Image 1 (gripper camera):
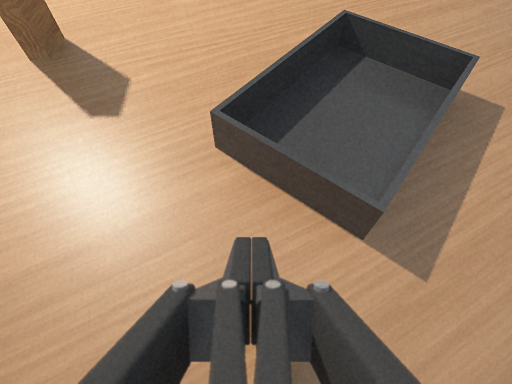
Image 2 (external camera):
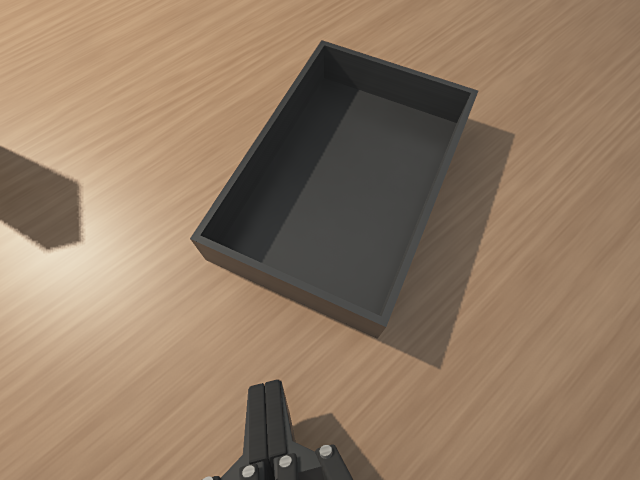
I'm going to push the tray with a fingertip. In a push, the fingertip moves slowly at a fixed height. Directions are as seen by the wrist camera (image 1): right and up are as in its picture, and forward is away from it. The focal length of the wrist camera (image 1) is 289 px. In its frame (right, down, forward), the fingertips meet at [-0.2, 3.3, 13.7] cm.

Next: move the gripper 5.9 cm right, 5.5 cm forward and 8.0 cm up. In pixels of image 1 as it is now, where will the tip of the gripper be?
[341, 120]

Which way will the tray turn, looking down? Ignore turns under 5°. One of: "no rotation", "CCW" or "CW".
no rotation

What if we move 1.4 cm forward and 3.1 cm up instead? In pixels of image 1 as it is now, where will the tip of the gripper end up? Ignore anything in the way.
[252, 195]

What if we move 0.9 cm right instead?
[269, 262]

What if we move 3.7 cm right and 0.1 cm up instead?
[330, 260]
